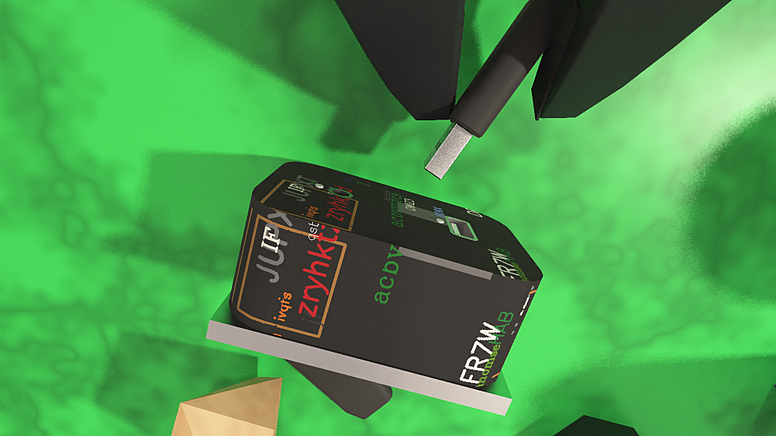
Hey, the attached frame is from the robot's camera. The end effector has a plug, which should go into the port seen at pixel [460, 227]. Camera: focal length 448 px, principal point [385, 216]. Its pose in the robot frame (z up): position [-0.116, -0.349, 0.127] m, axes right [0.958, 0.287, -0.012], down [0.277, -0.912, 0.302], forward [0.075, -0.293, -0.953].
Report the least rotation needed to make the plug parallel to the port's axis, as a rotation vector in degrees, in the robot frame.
[1, 0, 17]
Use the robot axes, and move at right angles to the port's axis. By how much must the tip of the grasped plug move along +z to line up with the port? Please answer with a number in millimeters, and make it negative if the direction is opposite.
-2.1
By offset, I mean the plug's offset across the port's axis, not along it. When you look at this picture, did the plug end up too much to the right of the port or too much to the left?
left
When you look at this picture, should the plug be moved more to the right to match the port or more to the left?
right
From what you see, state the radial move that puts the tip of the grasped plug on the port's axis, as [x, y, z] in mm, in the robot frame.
[11.6, 0.0, -2.1]
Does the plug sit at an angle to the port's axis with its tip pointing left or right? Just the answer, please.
left
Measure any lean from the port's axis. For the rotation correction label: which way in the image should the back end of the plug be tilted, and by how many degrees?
Left, 16.6°
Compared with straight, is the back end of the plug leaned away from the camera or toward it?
Away from the camera
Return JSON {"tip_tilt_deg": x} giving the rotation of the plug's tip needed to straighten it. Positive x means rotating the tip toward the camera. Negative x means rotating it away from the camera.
{"tip_tilt_deg": -4.9}
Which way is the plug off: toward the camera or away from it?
Toward the camera, 4.4 mm.
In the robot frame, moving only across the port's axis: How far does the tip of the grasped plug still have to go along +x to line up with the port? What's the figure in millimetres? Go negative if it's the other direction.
11.6
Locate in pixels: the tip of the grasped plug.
[431, 170]
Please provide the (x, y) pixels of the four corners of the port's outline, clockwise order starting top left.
[447, 217], [466, 222], [474, 239], [454, 233]
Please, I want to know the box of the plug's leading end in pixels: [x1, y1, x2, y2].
[423, 162, 440, 180]
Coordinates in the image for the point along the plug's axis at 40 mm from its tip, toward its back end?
[542, 15]
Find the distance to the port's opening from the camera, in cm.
11.2 cm
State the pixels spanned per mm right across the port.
4.1
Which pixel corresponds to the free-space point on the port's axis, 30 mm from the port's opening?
[505, 107]
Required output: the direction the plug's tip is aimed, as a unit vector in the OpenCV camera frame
[-0.56, 0.80, 0.24]
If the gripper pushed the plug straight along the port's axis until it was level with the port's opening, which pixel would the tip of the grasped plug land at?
[416, 217]
